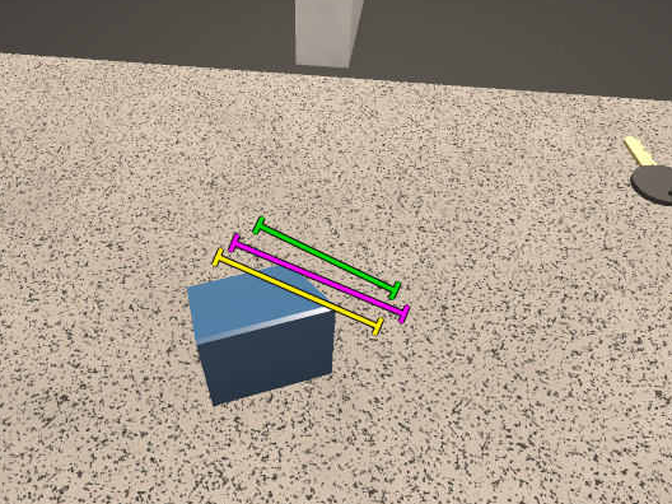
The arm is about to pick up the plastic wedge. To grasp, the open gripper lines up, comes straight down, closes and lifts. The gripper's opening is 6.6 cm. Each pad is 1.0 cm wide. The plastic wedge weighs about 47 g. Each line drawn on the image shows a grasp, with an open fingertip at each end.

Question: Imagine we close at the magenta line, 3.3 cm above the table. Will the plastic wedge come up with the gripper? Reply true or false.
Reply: false
